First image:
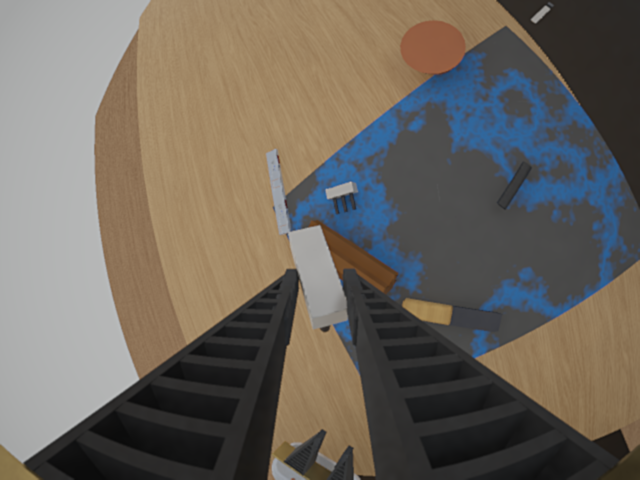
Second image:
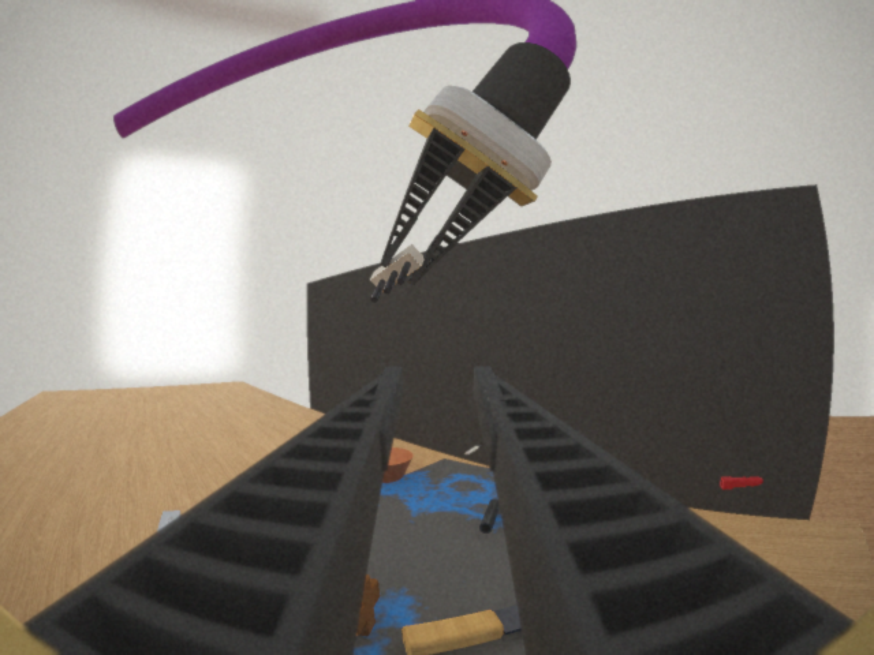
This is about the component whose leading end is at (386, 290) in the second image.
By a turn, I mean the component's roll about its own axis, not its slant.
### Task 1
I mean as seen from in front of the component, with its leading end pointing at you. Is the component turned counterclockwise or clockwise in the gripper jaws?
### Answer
clockwise
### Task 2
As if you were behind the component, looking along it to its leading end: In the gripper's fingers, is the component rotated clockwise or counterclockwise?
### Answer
counterclockwise
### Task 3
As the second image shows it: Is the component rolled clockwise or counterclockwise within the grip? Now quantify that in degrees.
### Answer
15° clockwise
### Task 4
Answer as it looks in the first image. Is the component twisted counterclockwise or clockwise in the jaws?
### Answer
counterclockwise
